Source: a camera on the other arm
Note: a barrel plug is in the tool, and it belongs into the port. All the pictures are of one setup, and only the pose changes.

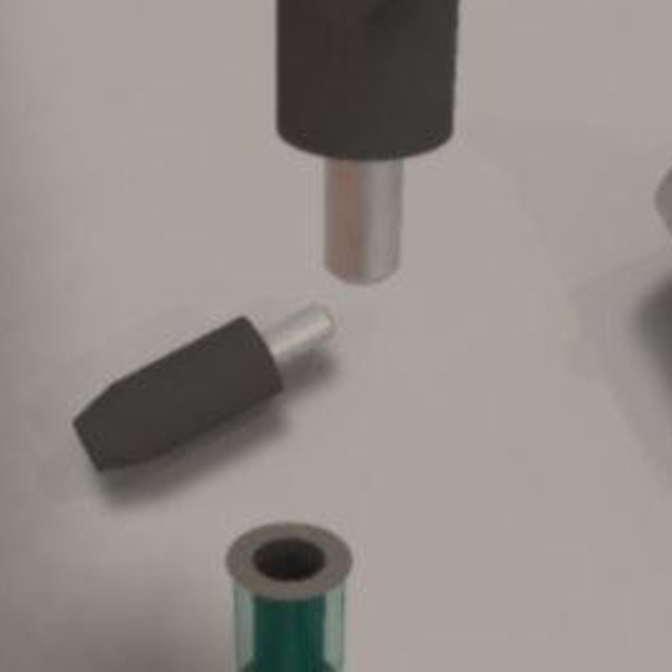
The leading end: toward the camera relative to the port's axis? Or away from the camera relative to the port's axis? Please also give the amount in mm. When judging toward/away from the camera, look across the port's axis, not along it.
0 mm
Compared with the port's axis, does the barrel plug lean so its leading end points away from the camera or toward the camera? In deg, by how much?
1.1° toward
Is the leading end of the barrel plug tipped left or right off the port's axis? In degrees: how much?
0.1° right
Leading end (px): [361, 273]

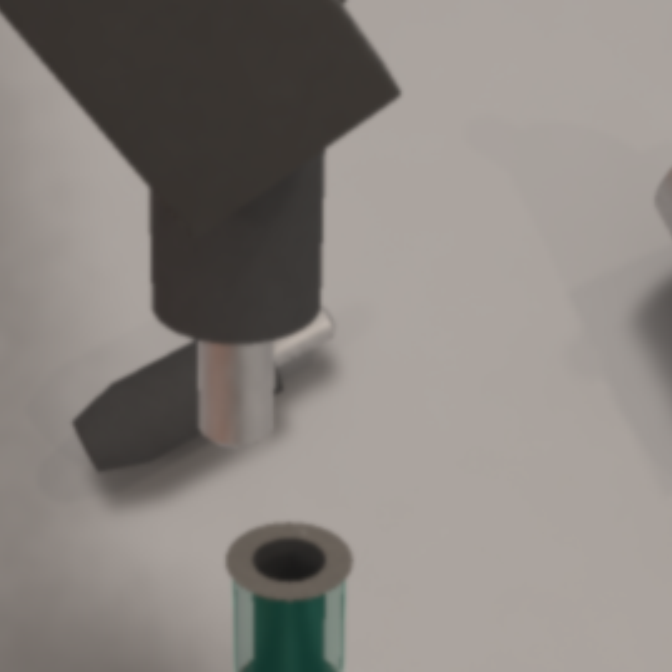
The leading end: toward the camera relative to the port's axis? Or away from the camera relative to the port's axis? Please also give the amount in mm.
0 mm
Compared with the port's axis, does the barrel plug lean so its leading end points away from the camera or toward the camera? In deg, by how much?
0.1° toward
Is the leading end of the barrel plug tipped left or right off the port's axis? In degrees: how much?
0.8° left
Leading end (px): [236, 434]

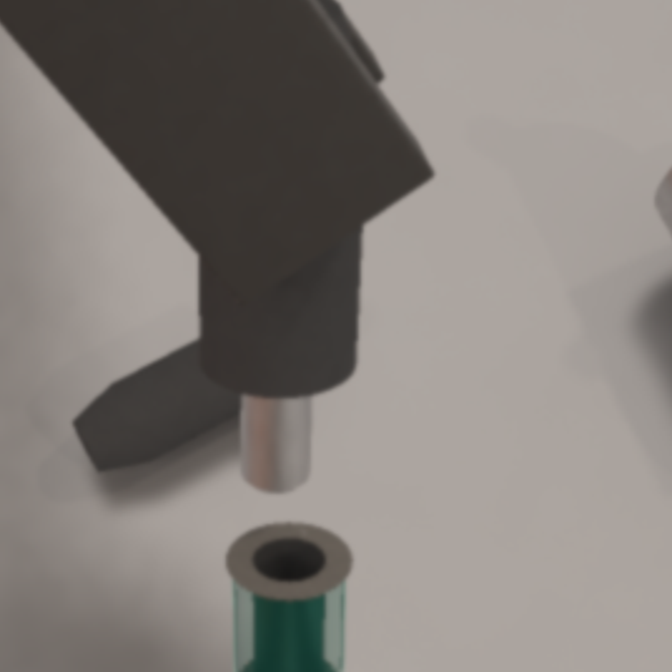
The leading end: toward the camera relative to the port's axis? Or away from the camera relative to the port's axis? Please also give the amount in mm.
5 mm away
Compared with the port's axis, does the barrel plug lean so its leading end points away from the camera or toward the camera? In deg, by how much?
1.1° toward
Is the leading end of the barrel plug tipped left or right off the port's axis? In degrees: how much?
1.2° left
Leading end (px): [275, 480]

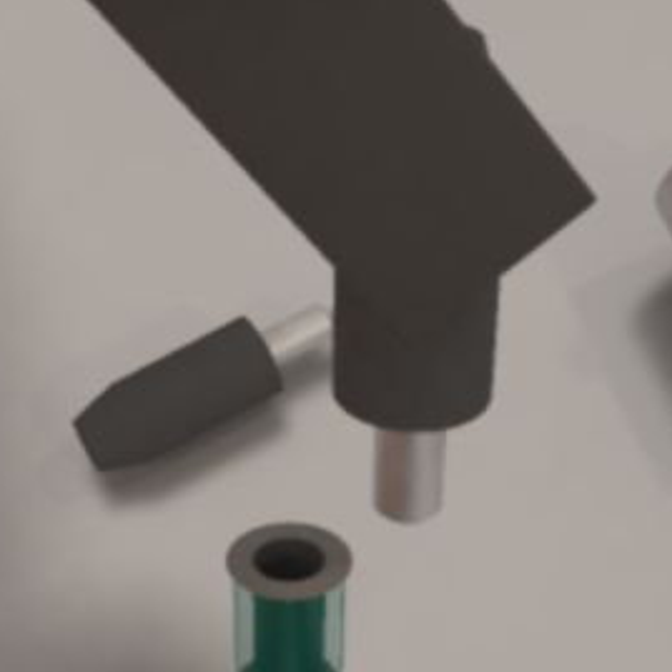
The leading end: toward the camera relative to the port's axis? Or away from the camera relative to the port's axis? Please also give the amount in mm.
3 mm away
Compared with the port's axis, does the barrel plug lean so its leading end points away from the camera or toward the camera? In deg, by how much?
0.0°
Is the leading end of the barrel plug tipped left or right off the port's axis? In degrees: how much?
0.0°
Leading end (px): [406, 510]

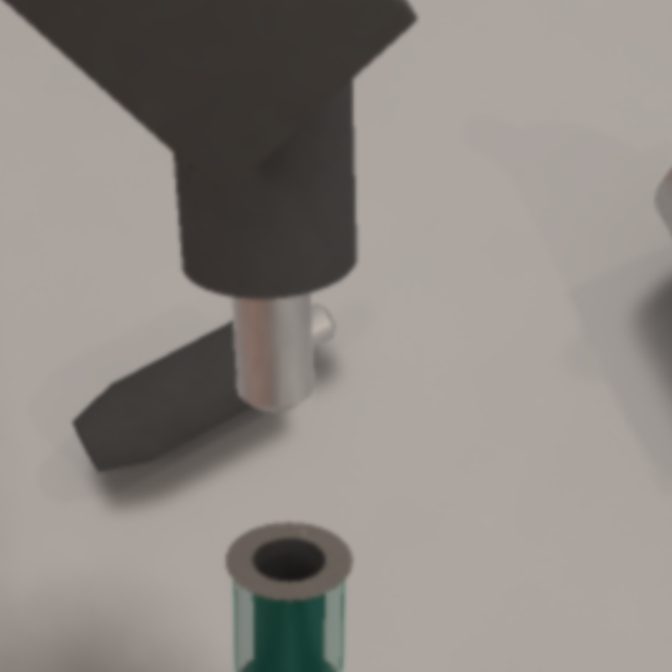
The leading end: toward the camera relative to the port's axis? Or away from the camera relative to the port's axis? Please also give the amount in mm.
3 mm toward
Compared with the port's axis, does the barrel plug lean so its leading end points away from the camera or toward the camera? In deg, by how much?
0.9° toward
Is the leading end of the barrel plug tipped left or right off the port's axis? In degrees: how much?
2.5° right
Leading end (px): [276, 398]

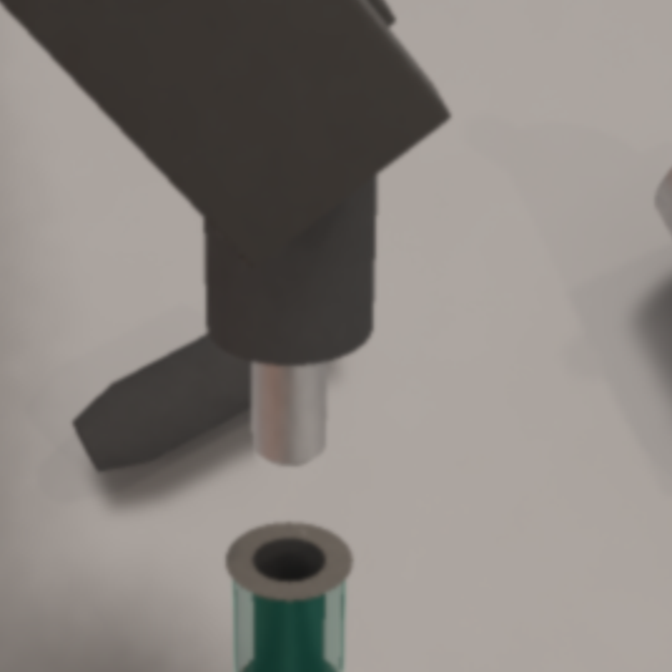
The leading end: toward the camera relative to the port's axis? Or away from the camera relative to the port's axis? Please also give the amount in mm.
0 mm
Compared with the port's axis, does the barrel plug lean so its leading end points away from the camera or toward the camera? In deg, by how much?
0.0°
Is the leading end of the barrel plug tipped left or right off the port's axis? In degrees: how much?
0.0°
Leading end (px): [289, 452]
